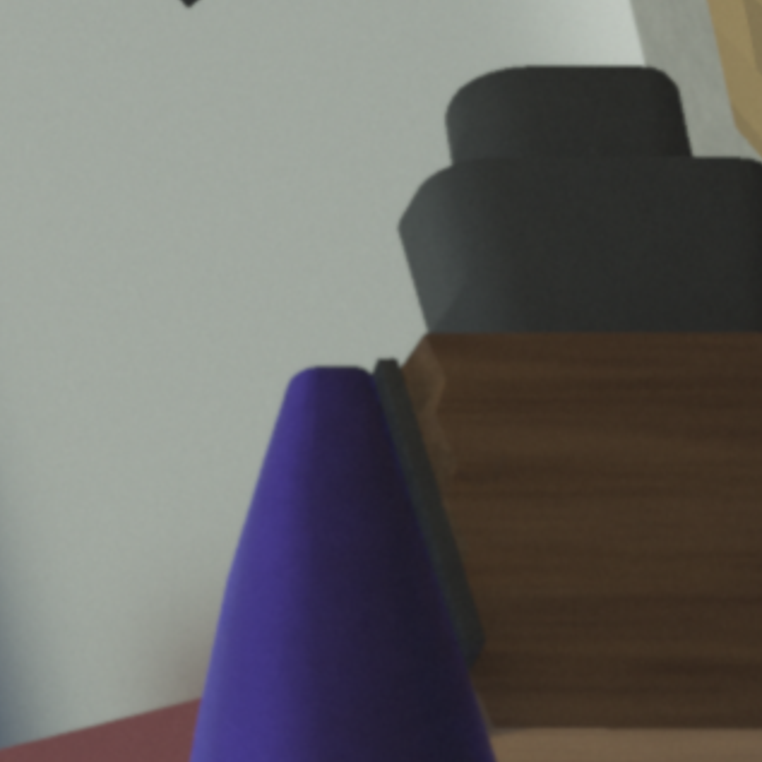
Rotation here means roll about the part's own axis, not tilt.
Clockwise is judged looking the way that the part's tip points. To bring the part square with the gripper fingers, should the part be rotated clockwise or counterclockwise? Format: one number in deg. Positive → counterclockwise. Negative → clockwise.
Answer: -2
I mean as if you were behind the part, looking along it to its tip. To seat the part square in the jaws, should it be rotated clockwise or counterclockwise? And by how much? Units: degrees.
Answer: Clockwise, 2°
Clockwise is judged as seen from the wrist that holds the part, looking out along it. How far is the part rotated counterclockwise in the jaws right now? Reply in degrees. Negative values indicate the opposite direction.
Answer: 2
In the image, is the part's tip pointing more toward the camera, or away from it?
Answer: Away
